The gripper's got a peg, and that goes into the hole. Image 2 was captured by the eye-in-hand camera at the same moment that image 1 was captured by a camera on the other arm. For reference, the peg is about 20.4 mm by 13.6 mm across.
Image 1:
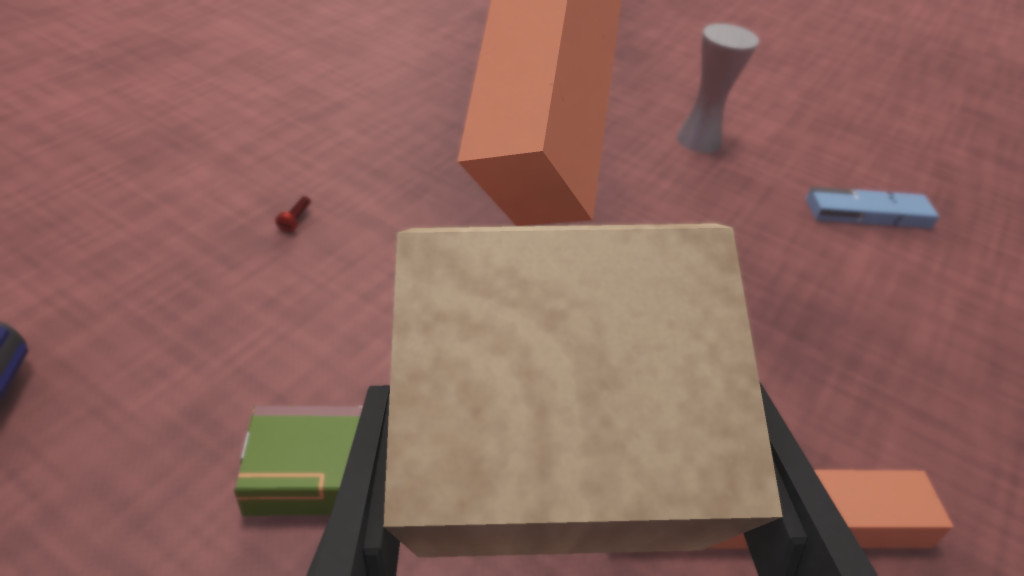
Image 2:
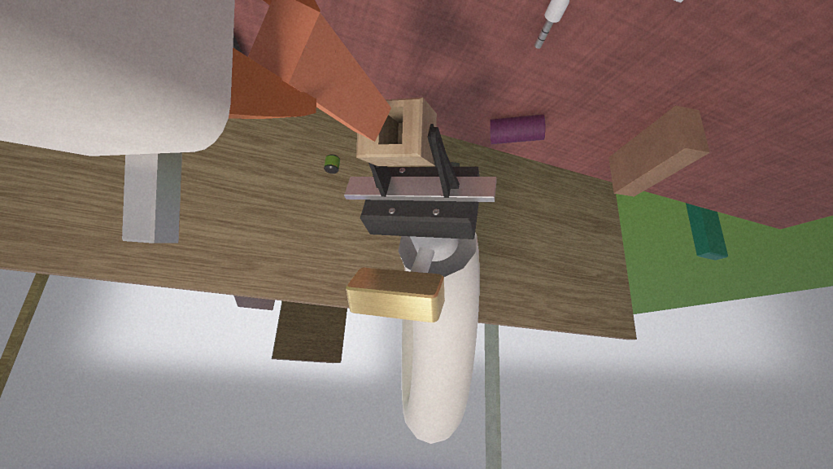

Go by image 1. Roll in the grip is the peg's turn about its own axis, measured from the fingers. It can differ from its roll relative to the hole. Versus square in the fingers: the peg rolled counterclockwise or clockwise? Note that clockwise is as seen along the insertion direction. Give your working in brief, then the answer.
Across its tip, its midline runs from [489, 196] to [569, 188]
Square in the fingers, that would run from [484, 186] to [572, 198]
So it's rolled about 25° clockwise
Answer: Clockwise
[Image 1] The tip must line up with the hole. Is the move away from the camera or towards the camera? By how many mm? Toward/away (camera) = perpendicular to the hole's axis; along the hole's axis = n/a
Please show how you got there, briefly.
Image 1: tip at [528, 192], hole at [567, 283]
Image 2: tip at [372, 119], hole at [390, 125]
Let g be the gap along the axis, d the offset away from image 1's camera, and s the offset to the right in image 1
s ≈ -5.1 mm
In image 1 it looks 14.2 mm out along the axis: 0.9 g - 0.43 d - 0.01 s = 14.2
In image 2 it looks 3.1 mm across the axis (down is positive): -0.86 d - 0.5 s = 3.1
Solving: g = 15.4 mm, d = -0.6 mm
Answer: Away, 0.6 mm
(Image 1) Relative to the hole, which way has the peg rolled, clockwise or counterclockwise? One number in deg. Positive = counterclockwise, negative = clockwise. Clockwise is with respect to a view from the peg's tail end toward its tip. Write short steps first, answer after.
Across its tip, its midline runs from [489, 196] to [569, 188]
Matched to the hole, that would run from [484, 186] to [572, 198]
So it's rolled about 26° clockwise
Answer: -26
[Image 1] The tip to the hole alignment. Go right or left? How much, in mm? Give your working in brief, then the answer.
Tip at [528, 192], hole at [567, 283]
Gap along the axis ≈ 15.4 mm
Pushed straight in, it lands at [531, 283]
Its miss has a component of 35.6 px left
Scale that way ≈ 6.94 px/mm
Offset = 35.6 / 6.94 = 5.1 mm
Answer: Right, 5.1 mm
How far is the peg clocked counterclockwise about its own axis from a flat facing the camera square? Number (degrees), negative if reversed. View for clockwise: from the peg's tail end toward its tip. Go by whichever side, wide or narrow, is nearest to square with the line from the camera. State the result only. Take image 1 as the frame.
-29
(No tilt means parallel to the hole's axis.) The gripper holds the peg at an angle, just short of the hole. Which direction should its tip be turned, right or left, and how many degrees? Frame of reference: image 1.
Right, 10 degrees
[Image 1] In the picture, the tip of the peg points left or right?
left
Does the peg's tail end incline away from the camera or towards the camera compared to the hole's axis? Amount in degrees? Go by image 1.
Towards, 3°
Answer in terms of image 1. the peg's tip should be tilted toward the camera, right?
yes
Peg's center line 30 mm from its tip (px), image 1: [554, 35]
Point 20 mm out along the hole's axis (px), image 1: [560, 167]
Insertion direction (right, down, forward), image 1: [0.03, 0.91, -0.42]
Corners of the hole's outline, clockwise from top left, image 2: [379, 107], [403, 106], [402, 143], [378, 144]
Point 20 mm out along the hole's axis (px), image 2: [377, 116]
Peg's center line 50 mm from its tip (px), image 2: [345, 95]
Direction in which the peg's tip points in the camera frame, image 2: [0.11, -0.09, 0.99]
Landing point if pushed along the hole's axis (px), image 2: [382, 126]
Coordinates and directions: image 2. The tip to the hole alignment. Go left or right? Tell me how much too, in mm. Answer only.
Right, 5.2 mm
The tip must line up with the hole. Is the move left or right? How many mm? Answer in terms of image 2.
Right, 5.2 mm
